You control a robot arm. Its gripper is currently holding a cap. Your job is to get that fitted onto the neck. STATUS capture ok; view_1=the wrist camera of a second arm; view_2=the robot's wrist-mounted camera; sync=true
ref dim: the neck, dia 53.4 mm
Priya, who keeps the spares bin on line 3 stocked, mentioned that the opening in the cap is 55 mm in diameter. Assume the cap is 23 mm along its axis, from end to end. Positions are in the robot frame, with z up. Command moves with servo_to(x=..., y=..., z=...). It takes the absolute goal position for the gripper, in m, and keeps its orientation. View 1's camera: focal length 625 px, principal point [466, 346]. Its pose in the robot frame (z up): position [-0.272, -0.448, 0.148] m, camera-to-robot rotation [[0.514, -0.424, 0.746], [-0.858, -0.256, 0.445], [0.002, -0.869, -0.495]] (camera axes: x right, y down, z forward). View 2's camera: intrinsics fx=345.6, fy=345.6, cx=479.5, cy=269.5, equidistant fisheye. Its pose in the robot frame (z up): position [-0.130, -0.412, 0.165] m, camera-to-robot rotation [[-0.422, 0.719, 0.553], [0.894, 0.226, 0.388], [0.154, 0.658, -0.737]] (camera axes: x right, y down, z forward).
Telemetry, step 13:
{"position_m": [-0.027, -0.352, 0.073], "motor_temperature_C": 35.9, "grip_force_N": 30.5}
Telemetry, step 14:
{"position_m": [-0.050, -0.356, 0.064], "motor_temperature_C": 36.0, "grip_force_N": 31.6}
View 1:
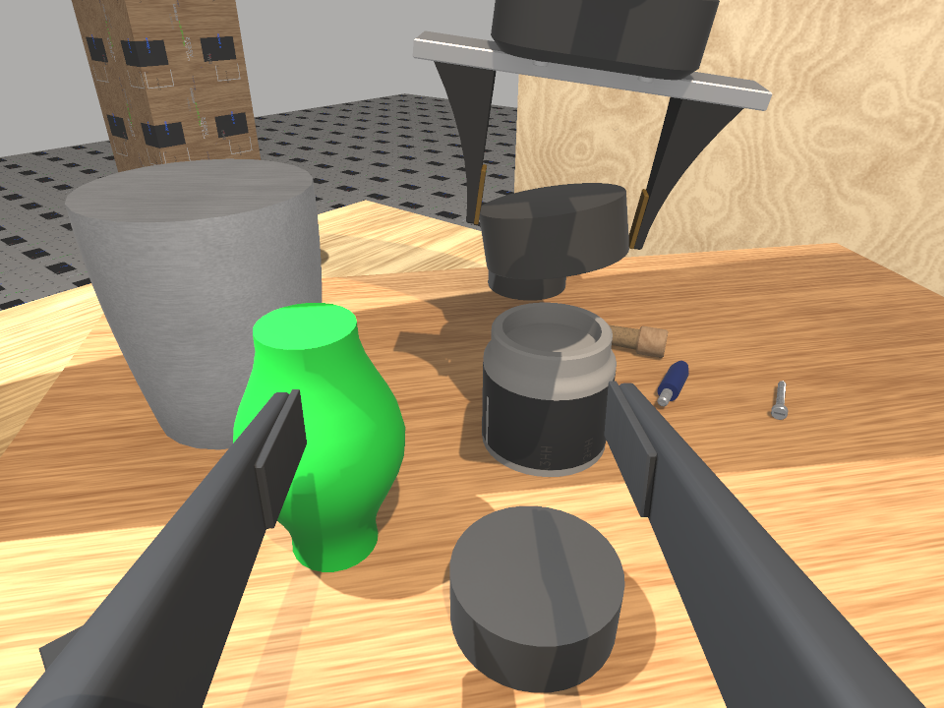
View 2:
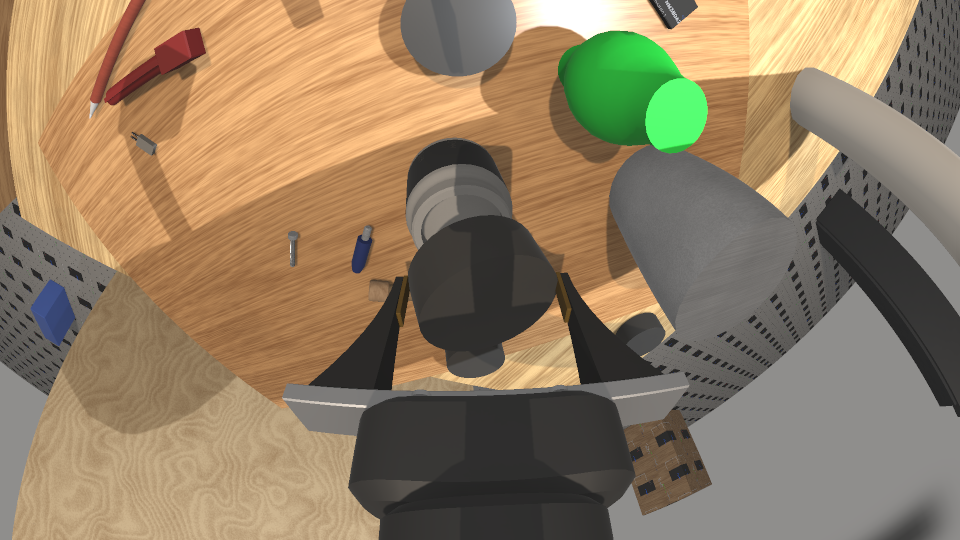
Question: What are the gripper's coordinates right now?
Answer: [-0.050, -0.356, 0.064]
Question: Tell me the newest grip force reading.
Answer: 31.6 N
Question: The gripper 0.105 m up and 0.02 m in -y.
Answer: servo_to(x=-0.050, y=-0.376, z=0.169)
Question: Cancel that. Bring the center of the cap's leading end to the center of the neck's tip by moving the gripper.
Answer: servo_to(x=-0.045, y=-0.354, z=0.028)
